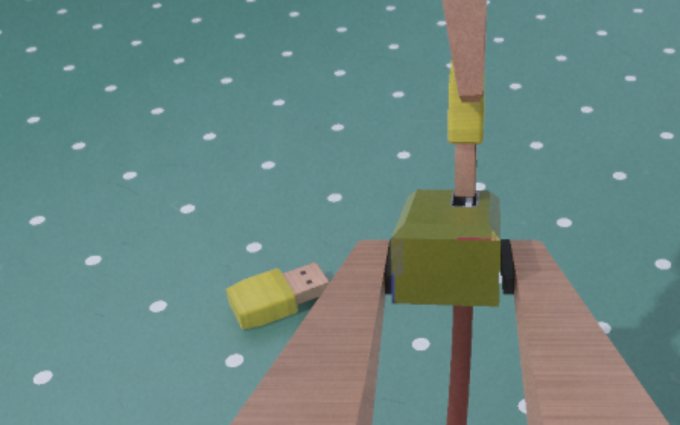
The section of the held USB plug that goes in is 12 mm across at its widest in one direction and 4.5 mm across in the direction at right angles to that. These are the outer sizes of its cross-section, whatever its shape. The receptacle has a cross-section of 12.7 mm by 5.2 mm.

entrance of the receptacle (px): (464, 199)
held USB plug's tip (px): (465, 190)
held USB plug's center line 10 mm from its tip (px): (466, 146)
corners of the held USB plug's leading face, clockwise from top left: (457, 184), (476, 184), (475, 197), (454, 196)
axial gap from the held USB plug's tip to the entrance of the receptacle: 1.0 mm
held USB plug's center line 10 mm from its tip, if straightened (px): (466, 146)
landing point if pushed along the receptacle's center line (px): (465, 194)

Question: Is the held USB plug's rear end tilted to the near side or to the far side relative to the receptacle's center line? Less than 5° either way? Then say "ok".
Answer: ok

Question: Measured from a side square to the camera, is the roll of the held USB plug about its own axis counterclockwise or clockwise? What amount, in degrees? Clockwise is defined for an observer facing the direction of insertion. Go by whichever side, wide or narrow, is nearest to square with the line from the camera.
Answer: 2° clockwise

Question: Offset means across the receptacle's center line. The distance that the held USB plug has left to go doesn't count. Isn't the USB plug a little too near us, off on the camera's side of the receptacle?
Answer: No

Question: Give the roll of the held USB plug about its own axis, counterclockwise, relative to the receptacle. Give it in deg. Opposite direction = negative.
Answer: 0

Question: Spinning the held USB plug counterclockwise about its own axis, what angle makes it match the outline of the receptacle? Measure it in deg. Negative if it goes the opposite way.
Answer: 0
